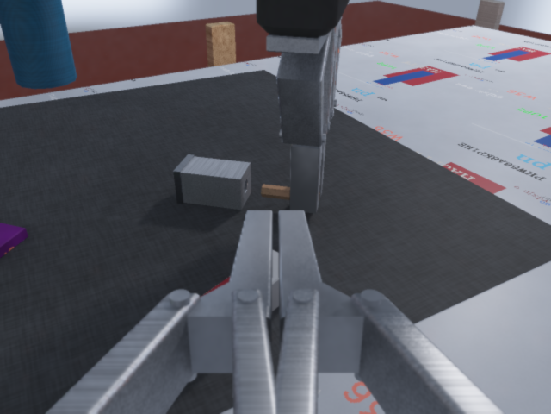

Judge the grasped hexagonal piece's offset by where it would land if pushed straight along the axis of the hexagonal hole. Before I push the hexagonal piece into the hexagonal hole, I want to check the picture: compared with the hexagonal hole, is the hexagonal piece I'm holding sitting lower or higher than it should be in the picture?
lower

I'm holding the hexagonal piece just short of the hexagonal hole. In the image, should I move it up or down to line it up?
up

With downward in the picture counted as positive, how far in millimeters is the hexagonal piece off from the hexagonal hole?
+1.5 mm
